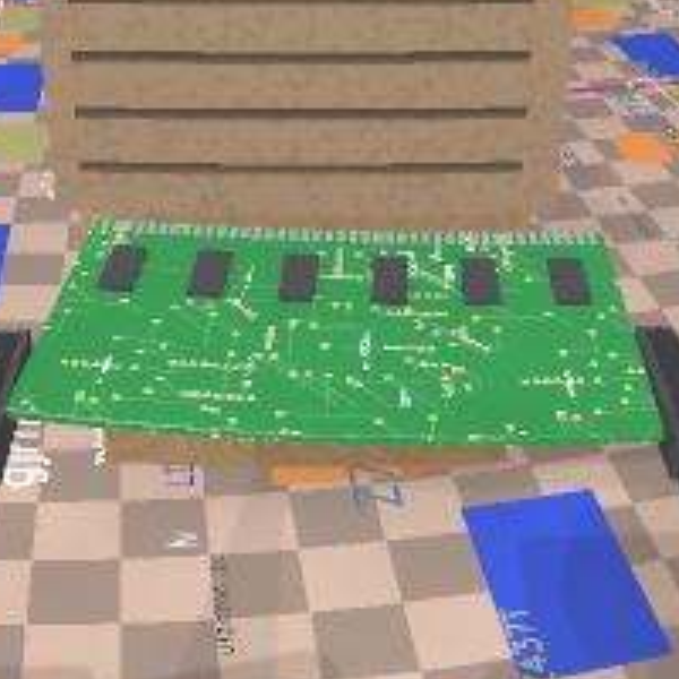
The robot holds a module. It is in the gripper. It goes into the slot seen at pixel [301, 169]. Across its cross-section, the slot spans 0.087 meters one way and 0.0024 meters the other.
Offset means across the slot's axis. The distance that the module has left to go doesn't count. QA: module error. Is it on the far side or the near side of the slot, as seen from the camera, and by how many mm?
Near side, 3 mm
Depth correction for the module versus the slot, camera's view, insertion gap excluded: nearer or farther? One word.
farther
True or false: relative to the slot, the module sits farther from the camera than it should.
False
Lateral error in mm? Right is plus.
8 mm
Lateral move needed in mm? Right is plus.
-8 mm
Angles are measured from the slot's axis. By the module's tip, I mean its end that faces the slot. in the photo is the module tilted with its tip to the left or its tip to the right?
right
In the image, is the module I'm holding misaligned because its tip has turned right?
Yes
